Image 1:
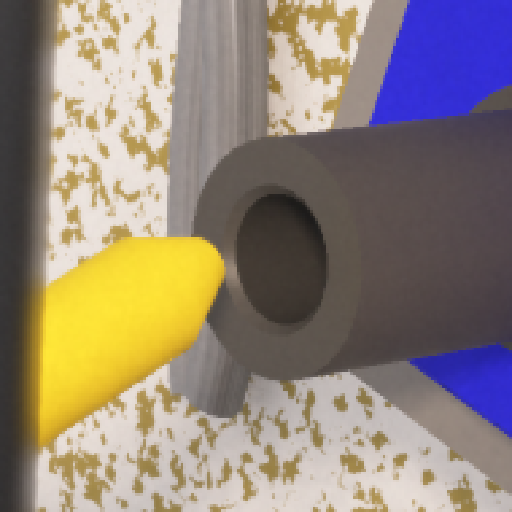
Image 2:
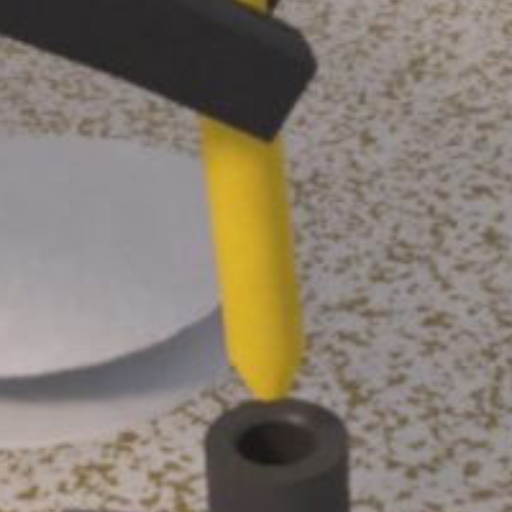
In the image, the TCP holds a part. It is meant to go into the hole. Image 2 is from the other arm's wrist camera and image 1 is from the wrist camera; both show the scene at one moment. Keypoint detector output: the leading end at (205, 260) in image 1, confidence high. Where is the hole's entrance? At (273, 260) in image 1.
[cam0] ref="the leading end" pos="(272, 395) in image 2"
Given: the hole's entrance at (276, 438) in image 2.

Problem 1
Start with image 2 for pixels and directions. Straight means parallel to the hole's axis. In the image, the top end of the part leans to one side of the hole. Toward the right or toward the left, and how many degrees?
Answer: Toward the left, 4°
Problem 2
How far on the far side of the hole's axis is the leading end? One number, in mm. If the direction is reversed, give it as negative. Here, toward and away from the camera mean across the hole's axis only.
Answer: -0.9
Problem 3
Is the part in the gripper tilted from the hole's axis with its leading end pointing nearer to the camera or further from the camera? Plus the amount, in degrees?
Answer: nearer, 20 deg
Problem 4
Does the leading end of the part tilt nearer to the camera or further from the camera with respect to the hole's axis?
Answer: nearer
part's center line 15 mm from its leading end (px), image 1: (51, 360)
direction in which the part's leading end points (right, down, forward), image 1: [0.76, -0.49, 0.43]
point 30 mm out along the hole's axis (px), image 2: (267, 219)
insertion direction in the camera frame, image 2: [0.05, 0.79, 0.60]
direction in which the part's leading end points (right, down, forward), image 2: [0.12, 0.95, 0.29]
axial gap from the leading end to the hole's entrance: 6.9 mm
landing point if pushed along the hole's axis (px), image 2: (274, 443)
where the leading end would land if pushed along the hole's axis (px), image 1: (278, 250)
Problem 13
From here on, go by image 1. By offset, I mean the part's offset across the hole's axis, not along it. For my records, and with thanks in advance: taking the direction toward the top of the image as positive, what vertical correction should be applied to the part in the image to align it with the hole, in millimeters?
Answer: -0.7 mm
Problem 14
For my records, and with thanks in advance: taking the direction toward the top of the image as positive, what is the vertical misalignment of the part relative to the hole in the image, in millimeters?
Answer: +0.7 mm
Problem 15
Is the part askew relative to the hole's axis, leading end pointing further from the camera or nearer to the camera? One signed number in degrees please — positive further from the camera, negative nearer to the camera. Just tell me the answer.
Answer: -4
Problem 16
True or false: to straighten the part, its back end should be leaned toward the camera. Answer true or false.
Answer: true
